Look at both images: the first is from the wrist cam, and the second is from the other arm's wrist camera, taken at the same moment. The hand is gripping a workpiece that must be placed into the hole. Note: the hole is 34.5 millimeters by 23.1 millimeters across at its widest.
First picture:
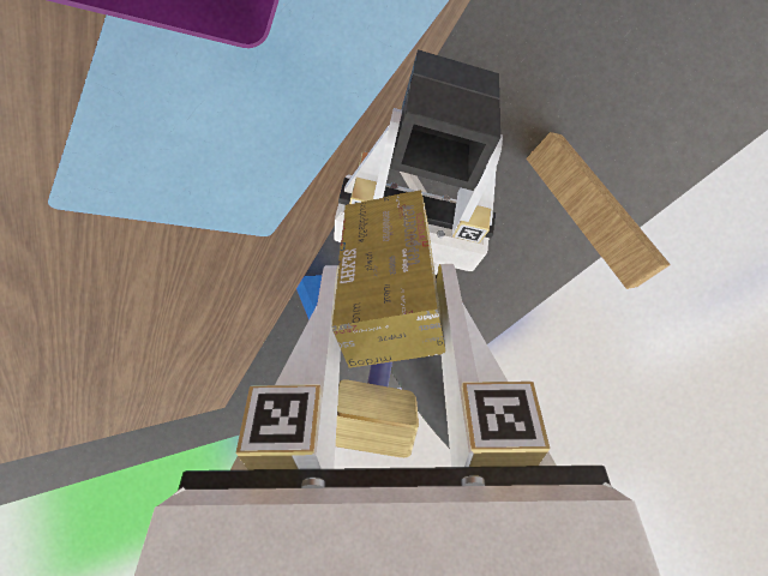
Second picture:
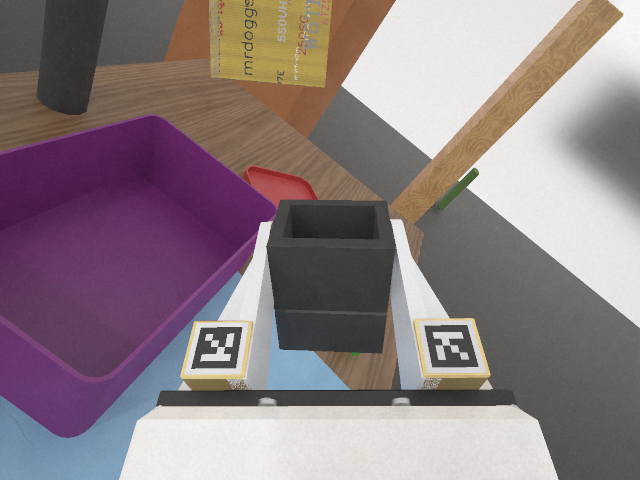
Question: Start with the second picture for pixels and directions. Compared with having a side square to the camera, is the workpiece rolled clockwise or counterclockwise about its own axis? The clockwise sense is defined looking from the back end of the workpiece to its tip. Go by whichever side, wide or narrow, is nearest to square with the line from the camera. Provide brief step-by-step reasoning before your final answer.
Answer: Across its tip, its midline runs from (215, 77) to (313, 86)
Square to the camera, that would run from (215, 77) to (316, 87)
So it's rolled about 15° counterclockwise
Answer: Counterclockwise
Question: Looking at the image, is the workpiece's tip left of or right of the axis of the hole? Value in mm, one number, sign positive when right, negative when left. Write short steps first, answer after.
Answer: Tip at (266, 82), hole at (331, 220)
Gap along the axis ≈ 49.7 mm
Pushed straight in, it lands at (280, 220)
Its miss has a component of 51.4 px left
Scale that way ≈ 2.62 px/mm
Offset = 51.4 / 2.62 = 19.6 mm
Answer: -19.6
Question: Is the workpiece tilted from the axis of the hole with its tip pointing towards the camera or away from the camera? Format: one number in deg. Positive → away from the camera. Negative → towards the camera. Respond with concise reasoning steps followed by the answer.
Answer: Tip at (266, 82)
10 mm back along its center line: (267, 45)
If it were straight, that would be at (263, 45)
The difference has a component of 1.3 px away from the camera
At about 0.57 px/mm, that's 1.3 / 0.57 = 2.3 mm
Its back end leans asin(2.3 / 10) = 13° that way, so its tip points towards the camera
Answer: -13
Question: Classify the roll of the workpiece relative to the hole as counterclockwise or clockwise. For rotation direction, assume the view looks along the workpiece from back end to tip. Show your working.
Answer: Across its tip, its midline runs from (215, 77) to (313, 86)
Matched to the hole, that would run from (217, 78) to (316, 86)
So it's rolled about 26° counterclockwise
Answer: Counterclockwise
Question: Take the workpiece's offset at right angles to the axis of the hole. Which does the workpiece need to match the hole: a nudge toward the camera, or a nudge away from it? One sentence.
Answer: It needs a nudge toward the camera.
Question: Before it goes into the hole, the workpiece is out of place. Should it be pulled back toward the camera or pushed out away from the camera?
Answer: Pulled back
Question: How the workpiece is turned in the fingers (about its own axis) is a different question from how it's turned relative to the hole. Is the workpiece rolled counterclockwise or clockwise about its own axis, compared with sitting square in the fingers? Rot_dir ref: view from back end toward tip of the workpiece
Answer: Counterclockwise
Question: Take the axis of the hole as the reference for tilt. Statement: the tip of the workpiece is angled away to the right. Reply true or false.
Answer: false
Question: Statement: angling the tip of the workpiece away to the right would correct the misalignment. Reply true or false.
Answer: true
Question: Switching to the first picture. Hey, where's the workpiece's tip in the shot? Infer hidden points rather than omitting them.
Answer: (388, 217)
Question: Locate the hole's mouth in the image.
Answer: (442, 154)
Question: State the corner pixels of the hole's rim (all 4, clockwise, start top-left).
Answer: (413, 123), (486, 144), (467, 181), (401, 163)
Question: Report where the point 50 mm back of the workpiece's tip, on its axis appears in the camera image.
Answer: (389, 302)
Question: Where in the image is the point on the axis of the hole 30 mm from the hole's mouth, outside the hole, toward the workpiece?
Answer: (437, 197)
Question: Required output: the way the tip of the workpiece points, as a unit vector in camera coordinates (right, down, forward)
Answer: [0.00, -0.66, 0.75]
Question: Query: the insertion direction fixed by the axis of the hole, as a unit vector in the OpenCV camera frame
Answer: [0.14, -0.80, 0.59]
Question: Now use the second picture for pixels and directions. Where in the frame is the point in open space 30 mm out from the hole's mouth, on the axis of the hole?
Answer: (331, 144)
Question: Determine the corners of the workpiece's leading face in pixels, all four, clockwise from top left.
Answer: (210, 77), (220, 77), (324, 87), (302, 86)
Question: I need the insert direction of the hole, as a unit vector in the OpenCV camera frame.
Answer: [0.02, 0.81, 0.58]
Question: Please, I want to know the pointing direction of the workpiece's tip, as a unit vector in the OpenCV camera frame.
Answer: [-0.08, 0.92, 0.37]
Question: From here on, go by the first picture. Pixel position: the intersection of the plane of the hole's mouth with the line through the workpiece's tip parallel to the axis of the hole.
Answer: (402, 143)
